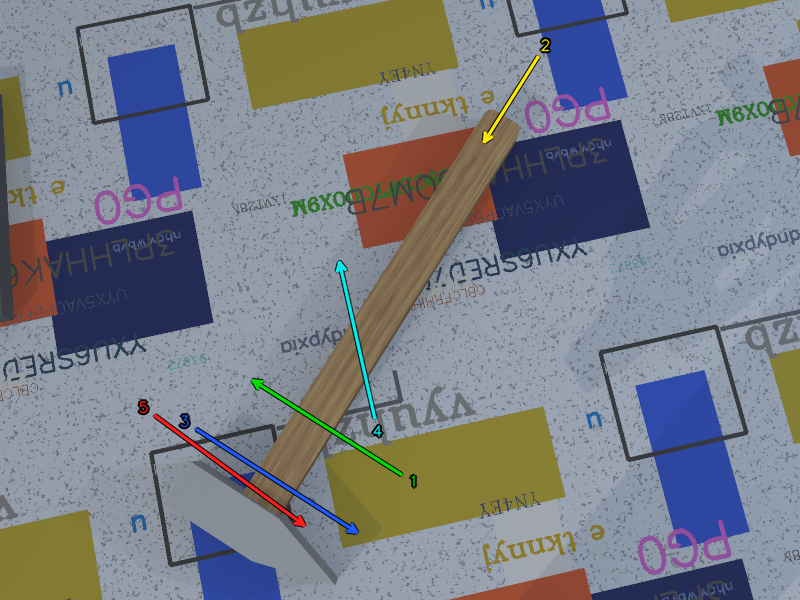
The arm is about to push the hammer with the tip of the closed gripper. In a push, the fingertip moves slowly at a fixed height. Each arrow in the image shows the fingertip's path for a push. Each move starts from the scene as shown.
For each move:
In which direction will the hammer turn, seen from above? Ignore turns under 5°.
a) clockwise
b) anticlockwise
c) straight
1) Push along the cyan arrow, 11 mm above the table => b
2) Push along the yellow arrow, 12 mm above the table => c
